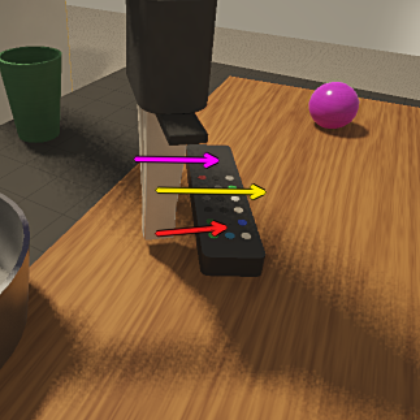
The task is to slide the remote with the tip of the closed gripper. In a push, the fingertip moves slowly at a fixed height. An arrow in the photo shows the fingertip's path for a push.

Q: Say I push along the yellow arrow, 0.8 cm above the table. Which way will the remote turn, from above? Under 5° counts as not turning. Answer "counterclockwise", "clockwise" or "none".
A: clockwise
